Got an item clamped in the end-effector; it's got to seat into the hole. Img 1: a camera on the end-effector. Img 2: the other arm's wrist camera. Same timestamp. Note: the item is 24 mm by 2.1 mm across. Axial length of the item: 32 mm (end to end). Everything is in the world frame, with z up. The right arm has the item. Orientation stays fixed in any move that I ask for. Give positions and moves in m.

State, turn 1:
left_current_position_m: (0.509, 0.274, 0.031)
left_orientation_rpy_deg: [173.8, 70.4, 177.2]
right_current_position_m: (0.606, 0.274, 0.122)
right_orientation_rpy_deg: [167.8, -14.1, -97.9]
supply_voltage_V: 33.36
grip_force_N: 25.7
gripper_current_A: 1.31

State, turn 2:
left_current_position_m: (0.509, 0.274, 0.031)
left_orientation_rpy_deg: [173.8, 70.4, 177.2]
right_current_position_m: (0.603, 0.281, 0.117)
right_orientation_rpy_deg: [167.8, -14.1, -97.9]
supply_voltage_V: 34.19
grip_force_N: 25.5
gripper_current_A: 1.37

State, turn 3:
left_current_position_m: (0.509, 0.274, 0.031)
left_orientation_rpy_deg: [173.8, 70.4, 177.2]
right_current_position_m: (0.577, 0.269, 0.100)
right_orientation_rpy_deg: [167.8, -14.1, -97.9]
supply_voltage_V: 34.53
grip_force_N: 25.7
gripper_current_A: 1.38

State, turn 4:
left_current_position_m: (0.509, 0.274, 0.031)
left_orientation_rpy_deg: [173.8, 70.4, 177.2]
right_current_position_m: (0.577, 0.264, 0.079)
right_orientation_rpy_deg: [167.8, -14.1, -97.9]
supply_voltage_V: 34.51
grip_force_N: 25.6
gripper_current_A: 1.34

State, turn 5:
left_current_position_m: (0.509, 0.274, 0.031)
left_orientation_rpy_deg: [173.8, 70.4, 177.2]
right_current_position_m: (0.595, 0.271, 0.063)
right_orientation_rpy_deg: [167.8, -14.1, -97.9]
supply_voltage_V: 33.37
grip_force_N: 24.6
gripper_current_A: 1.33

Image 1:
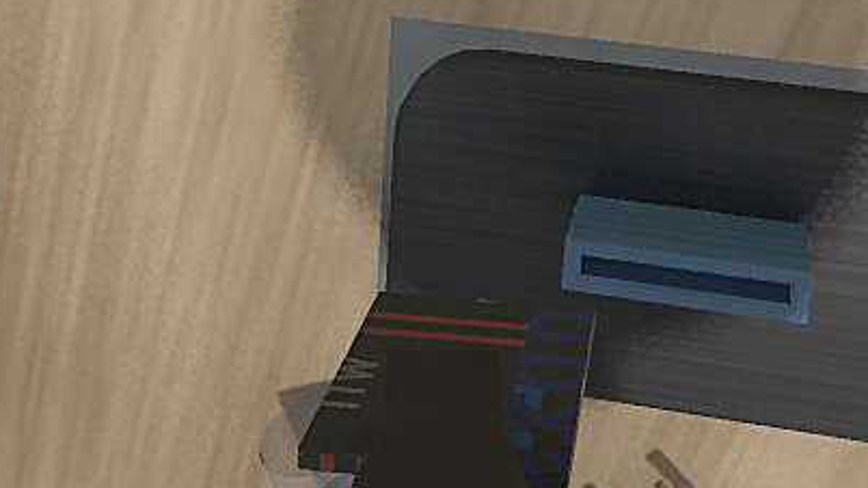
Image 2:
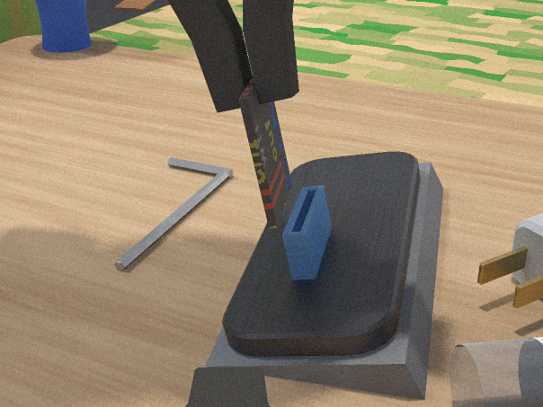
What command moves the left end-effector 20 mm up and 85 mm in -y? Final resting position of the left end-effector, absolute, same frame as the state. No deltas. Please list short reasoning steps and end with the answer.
Now at (0.509, 0.274, 0.031)
Move by (0.000, -0.085, 0.020)
x: 0.509 + 0.000 = 0.509
y: 0.274 - 0.085 = 0.189
z: 0.031 + 0.020 = 0.051
Final answer: (0.509, 0.189, 0.051)
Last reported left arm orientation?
[173.8, 70.4, 177.2]
